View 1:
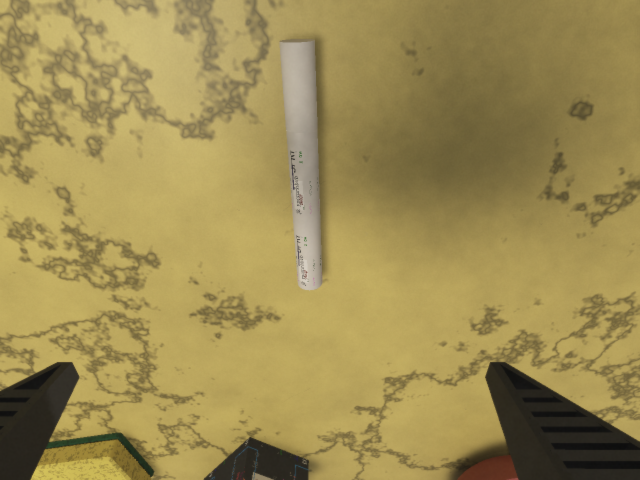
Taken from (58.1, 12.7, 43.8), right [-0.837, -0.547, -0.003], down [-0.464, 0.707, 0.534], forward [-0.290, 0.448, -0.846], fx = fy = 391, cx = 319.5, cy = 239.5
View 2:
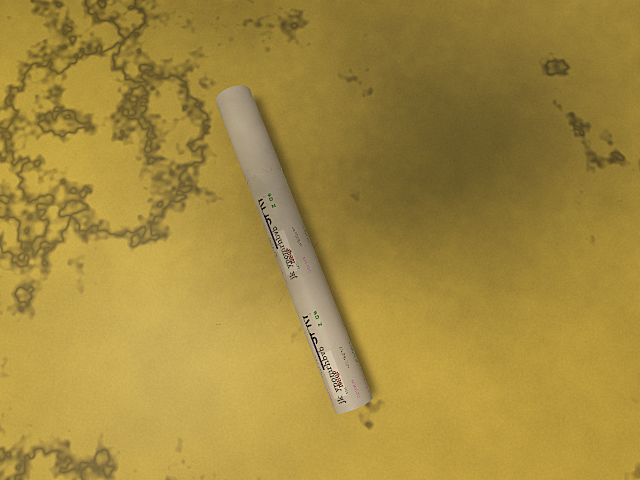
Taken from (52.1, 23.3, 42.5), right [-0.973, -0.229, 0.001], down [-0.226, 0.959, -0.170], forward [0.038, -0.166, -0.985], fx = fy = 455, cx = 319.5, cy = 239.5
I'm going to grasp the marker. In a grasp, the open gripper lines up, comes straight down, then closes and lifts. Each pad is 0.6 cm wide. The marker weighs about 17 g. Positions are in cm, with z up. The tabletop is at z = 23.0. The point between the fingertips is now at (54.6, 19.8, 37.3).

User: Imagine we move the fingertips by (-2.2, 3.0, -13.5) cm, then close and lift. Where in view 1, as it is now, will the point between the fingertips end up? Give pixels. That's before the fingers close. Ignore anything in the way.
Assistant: (307, 226)

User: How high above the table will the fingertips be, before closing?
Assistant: 0.8 cm

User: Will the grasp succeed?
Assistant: Yes

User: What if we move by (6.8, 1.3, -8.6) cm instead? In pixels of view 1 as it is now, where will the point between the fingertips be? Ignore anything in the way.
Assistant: (134, 149)

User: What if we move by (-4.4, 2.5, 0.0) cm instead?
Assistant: (364, 467)

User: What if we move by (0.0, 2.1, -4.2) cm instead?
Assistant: (261, 308)

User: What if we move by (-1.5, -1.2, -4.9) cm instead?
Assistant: (348, 252)

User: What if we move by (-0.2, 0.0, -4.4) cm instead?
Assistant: (298, 268)

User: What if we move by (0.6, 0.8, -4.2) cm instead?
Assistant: (263, 275)

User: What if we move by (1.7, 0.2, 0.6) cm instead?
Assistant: (210, 367)
